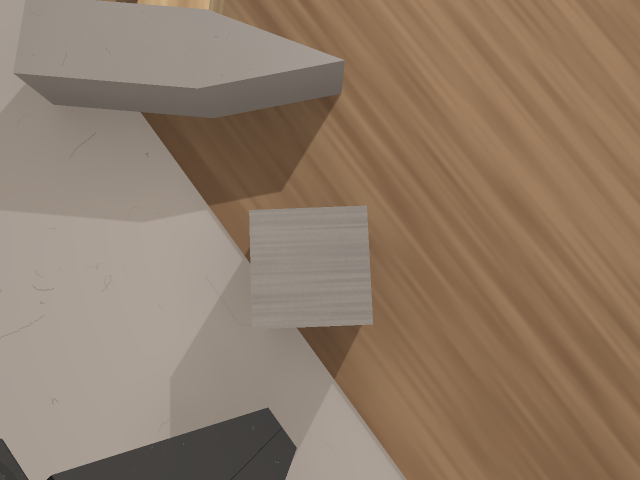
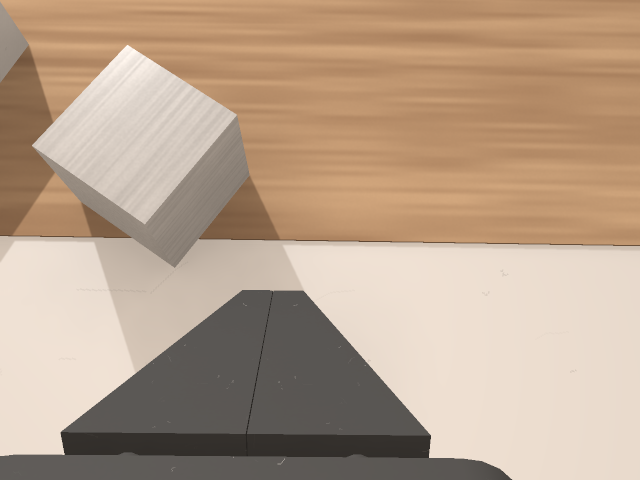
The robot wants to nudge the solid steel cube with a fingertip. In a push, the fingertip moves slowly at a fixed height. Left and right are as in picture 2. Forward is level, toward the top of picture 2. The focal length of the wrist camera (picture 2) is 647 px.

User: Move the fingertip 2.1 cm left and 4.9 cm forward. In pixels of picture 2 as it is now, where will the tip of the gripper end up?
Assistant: (205, 144)

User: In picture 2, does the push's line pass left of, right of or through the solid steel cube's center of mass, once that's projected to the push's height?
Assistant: Right of it

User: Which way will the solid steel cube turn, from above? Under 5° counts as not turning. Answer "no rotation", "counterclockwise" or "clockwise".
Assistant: counterclockwise
